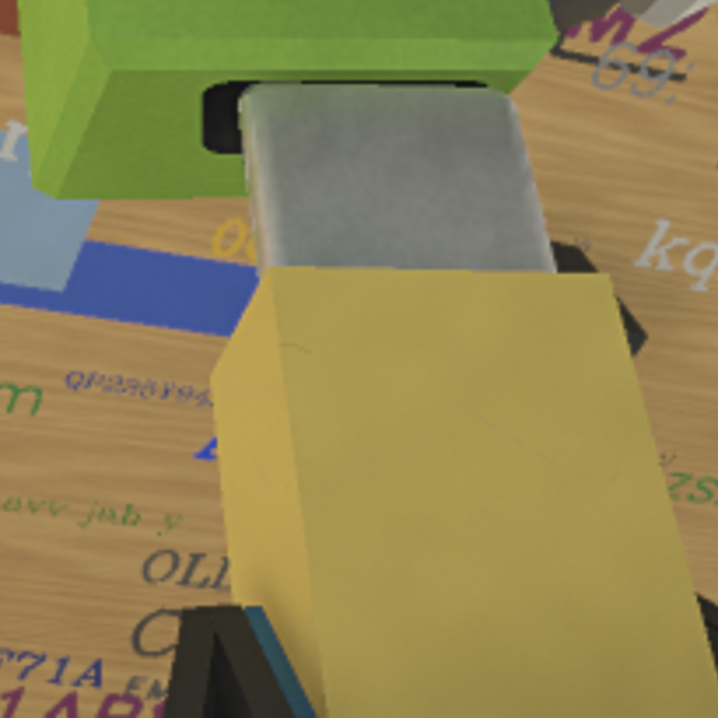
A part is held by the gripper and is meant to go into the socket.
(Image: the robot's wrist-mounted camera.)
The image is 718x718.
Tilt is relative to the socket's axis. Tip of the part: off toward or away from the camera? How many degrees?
Away, 5°
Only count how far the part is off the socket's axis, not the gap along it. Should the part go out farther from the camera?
Yes
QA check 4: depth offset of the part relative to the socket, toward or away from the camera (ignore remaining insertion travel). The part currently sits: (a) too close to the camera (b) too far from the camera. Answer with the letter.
a
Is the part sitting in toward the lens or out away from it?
in
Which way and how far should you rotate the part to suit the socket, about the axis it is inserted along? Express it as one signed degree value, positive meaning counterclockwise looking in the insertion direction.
-3°
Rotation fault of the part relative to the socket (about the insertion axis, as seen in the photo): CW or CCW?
CCW
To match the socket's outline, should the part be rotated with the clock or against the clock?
with
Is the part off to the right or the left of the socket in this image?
The right
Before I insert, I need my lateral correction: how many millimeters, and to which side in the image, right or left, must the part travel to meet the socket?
2.4 mm, left
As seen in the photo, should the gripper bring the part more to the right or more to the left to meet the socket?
It should bring it more to the left.
